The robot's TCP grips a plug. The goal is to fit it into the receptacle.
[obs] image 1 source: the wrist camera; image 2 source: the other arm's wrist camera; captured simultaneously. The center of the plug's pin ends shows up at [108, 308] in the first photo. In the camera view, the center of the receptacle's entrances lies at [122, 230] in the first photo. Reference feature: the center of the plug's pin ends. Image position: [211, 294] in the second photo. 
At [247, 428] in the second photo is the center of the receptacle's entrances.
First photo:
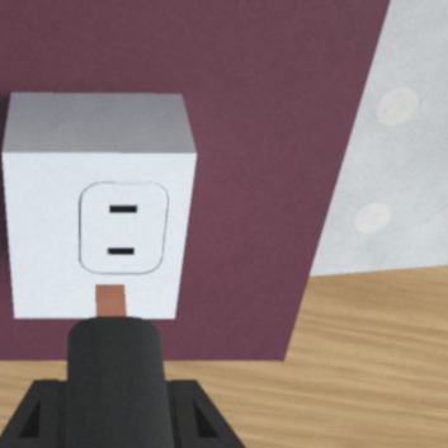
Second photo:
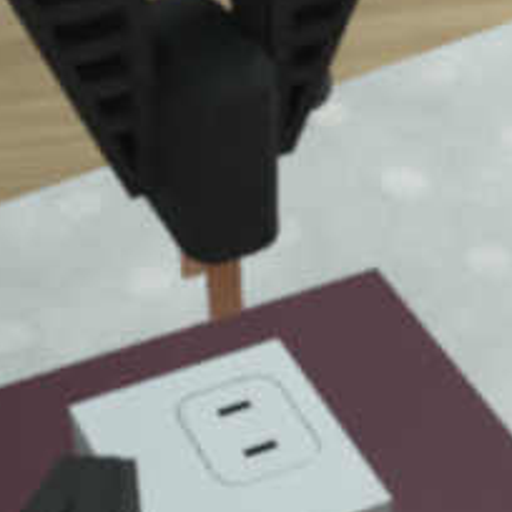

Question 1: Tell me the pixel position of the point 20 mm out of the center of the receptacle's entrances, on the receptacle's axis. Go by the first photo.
[126, 277]

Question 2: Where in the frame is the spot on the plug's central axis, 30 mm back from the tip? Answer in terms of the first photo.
[113, 410]

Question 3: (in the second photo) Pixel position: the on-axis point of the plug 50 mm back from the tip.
[197, 57]

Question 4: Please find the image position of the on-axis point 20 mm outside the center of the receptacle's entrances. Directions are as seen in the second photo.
[243, 352]

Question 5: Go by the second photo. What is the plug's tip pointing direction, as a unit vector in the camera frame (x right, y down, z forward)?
[0.01, 0.70, 0.72]

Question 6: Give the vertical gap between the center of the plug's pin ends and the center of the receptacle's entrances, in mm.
34 mm

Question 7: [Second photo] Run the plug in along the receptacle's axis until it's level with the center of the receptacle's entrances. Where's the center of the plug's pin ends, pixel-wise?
[221, 428]

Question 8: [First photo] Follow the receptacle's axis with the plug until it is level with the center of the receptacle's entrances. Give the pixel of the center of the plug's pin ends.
[104, 223]

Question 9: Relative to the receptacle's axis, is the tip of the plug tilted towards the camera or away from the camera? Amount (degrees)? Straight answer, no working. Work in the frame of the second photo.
away, 1.1°

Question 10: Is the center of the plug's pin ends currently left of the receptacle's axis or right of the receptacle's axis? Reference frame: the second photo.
left

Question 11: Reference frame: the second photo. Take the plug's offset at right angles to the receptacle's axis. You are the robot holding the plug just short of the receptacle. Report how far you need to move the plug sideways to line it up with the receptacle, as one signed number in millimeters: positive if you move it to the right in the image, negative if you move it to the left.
+5 mm

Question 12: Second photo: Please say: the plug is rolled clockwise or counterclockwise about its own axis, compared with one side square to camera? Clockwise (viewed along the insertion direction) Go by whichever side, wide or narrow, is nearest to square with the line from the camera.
counterclockwise

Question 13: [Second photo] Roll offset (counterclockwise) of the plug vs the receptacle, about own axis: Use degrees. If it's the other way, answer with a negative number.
0.0

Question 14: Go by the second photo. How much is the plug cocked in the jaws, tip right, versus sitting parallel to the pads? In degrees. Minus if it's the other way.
0.0

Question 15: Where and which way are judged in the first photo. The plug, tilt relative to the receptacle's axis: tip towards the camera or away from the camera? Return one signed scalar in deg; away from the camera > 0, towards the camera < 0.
-1.2

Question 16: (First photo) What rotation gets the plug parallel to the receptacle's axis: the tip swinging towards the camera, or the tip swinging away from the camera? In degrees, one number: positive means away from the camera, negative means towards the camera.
1.2

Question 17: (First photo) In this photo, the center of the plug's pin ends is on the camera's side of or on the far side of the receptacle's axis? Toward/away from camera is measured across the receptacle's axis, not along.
camera's side

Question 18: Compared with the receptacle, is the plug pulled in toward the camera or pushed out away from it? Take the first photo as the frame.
Pulled in
